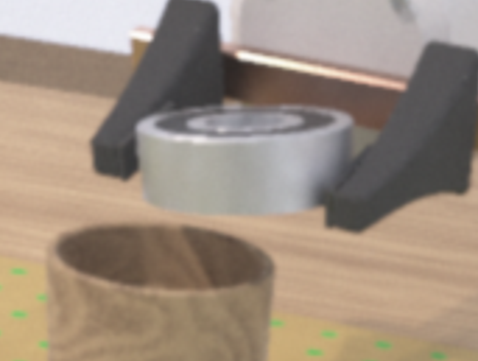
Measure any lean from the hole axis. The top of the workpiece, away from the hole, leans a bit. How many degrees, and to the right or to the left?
7° to the left
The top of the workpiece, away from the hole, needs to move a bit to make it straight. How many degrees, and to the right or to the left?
7° to the right
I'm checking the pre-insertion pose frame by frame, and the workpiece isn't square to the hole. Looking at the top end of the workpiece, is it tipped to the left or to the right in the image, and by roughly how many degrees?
To the left, about 7°
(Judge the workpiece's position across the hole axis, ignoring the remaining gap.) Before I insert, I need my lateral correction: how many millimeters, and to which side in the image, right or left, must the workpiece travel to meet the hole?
18.2 mm, left
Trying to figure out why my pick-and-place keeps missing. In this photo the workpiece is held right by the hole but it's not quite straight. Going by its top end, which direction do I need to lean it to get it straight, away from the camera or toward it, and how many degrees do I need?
Toward the camera, 3°
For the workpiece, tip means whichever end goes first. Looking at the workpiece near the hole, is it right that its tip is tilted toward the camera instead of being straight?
Yes
